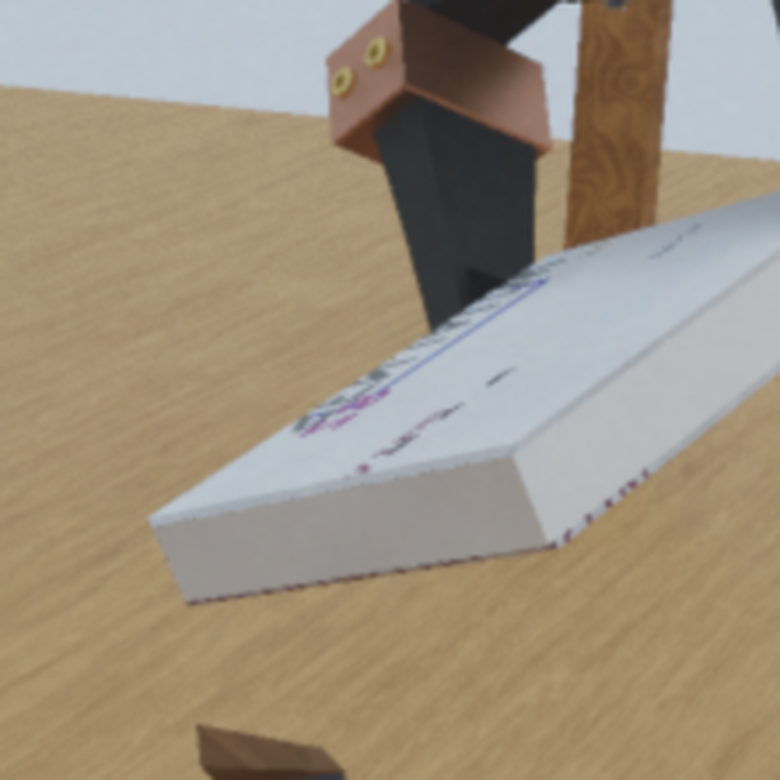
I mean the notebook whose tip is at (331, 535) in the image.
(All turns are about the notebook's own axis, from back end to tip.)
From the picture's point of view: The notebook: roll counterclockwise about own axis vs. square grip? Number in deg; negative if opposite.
-15
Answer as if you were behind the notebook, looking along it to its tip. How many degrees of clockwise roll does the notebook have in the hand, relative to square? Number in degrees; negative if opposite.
-15
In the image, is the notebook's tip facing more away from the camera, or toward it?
toward
